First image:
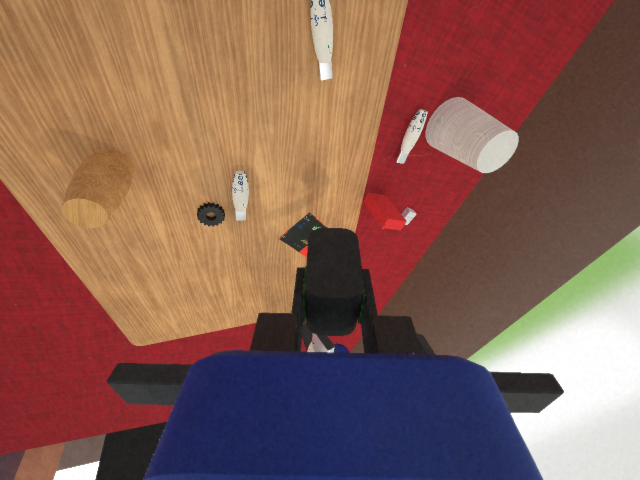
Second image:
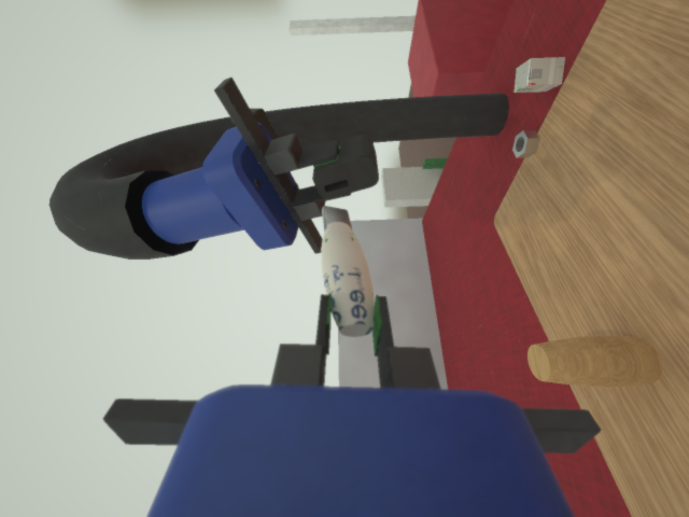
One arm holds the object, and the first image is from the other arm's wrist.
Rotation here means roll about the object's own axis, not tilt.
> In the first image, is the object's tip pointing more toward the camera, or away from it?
Toward
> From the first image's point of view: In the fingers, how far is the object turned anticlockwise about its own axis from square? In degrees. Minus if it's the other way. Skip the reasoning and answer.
16
